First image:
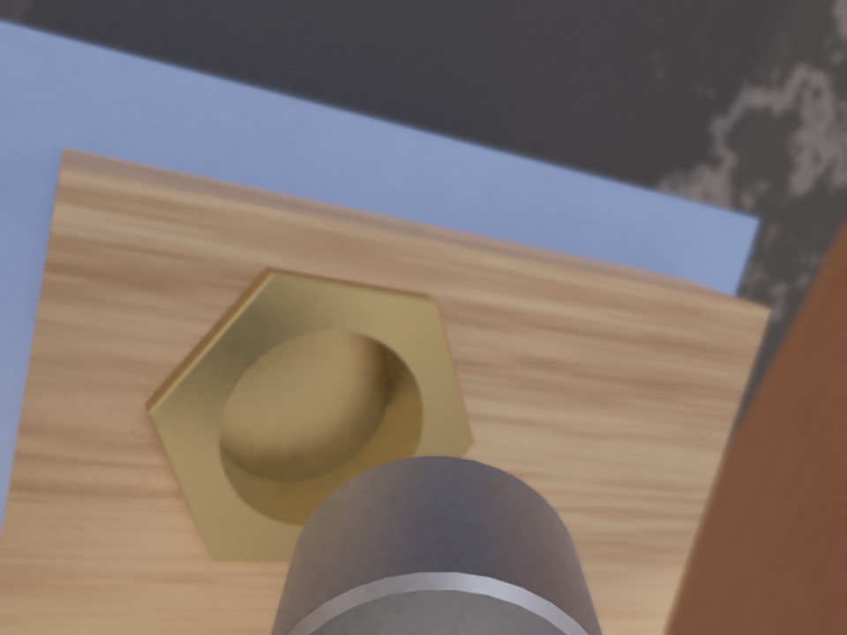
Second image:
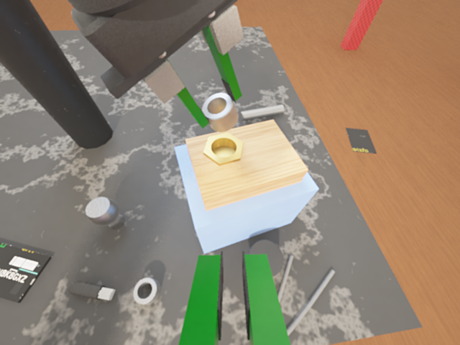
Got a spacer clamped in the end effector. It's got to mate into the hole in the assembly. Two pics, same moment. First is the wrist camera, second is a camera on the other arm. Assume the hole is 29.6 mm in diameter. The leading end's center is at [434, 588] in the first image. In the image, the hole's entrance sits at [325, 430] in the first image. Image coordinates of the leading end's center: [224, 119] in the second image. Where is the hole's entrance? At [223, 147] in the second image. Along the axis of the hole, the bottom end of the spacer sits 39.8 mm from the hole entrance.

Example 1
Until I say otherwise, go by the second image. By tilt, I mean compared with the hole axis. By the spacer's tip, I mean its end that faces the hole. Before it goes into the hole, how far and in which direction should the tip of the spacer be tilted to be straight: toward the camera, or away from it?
12° toward the camera
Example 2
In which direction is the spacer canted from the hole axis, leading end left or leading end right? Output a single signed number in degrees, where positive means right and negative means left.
19
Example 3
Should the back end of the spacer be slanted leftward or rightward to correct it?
It should be slanted rightward.
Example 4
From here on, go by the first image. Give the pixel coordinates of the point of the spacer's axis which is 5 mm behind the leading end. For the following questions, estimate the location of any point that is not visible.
[435, 620]
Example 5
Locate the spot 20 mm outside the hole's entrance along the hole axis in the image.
[370, 496]
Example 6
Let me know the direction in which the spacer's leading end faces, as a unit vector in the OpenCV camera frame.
[0.00, -0.28, 0.96]
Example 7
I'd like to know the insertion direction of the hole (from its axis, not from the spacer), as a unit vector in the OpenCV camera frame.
[-0.37, -0.27, 0.89]
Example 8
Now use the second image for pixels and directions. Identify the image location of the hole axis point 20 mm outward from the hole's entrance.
[223, 134]
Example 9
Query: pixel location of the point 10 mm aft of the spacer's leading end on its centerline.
[220, 112]
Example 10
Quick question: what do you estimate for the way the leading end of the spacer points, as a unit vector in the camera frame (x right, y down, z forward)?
[0.29, 0.36, 0.89]
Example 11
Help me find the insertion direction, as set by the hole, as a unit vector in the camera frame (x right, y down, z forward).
[-0.03, 0.56, 0.83]
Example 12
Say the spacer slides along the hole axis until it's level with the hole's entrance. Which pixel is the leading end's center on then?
[223, 147]
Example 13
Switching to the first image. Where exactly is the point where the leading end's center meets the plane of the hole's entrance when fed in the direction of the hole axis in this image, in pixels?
[326, 430]
